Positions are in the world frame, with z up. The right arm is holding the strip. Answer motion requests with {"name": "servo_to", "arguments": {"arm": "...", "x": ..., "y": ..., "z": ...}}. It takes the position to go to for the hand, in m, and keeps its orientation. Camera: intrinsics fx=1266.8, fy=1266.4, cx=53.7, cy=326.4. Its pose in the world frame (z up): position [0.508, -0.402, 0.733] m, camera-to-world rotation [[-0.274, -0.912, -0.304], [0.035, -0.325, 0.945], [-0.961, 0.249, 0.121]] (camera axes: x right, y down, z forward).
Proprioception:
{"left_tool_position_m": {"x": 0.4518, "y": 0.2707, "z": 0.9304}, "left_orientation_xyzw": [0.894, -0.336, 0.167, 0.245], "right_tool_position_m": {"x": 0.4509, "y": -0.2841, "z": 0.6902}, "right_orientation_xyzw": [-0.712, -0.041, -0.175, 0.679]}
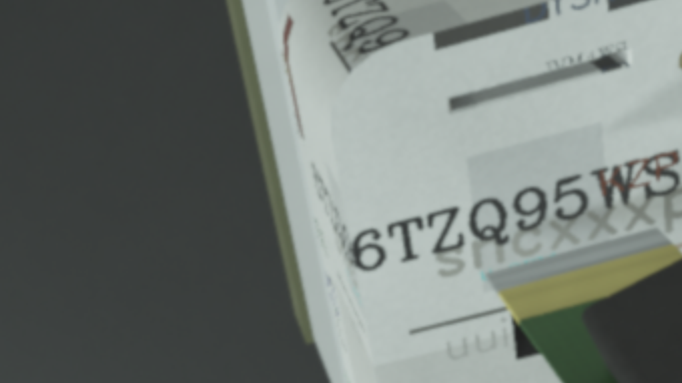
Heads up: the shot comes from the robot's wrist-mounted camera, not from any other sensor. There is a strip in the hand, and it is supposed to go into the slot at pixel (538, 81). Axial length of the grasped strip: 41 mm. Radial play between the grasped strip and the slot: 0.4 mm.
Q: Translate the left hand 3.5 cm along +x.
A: {"name": "servo_to", "arguments": {"arm": "left", "x": 0.4868, "y": 0.2707, "z": 0.9304}}
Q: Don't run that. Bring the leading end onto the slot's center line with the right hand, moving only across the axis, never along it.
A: {"name": "servo_to", "arguments": {"arm": "right", "x": 0.4670, "y": -0.2875, "z": 0.6885}}
